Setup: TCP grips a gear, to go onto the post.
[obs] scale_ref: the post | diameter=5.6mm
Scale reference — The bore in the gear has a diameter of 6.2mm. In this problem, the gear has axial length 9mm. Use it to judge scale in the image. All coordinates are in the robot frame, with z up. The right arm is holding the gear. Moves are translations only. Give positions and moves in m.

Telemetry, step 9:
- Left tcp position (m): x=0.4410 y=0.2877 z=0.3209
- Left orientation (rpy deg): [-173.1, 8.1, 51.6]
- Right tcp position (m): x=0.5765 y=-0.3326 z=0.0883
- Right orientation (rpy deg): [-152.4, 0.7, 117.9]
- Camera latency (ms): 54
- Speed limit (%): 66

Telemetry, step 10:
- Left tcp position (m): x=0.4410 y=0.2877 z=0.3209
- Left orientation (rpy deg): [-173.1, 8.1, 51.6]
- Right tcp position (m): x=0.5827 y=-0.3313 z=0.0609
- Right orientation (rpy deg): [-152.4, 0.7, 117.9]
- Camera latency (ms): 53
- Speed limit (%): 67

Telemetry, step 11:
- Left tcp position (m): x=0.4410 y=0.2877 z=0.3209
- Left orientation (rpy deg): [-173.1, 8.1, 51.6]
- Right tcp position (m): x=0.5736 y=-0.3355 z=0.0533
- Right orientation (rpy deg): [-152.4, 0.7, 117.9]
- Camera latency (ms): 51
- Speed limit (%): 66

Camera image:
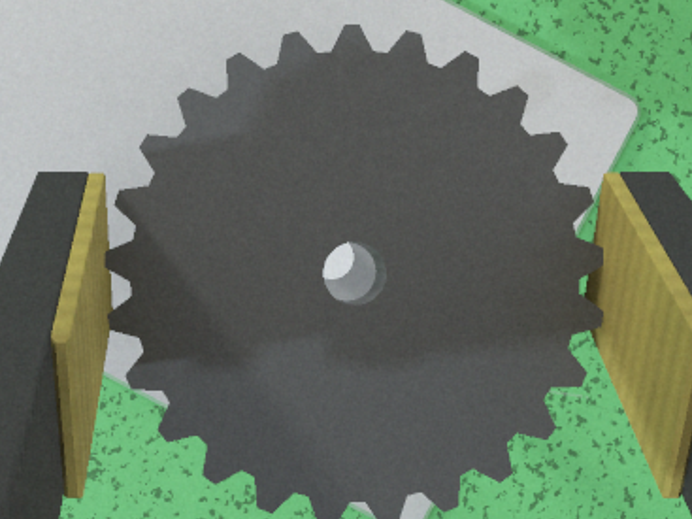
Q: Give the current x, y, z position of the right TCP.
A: x=0.5736 y=-0.3355 z=0.0533
